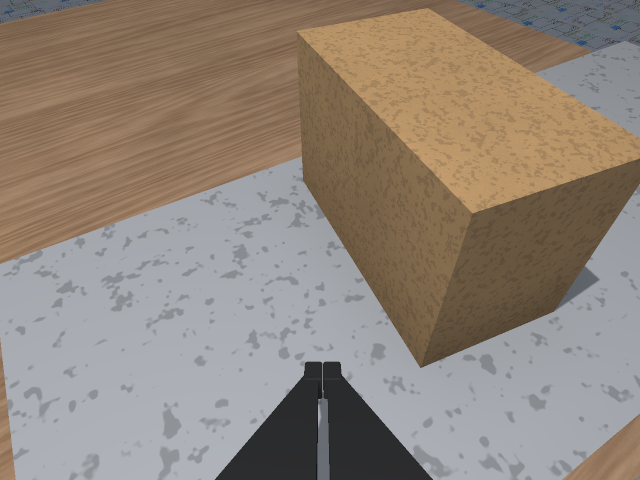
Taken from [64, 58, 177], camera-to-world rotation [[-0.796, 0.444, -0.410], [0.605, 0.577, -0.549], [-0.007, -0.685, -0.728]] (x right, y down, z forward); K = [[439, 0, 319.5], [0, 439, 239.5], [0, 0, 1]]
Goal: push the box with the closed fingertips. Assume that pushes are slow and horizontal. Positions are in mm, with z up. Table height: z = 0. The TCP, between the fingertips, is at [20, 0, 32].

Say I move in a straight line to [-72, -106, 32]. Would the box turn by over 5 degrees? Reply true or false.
true

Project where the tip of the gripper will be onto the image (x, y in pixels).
[337, 143]

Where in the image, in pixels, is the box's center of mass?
[424, 170]

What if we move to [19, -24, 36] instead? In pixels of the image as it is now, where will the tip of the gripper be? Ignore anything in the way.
[286, 319]

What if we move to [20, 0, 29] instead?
[322, 374]

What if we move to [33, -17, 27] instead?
[267, 363]

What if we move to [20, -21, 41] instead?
[287, 316]
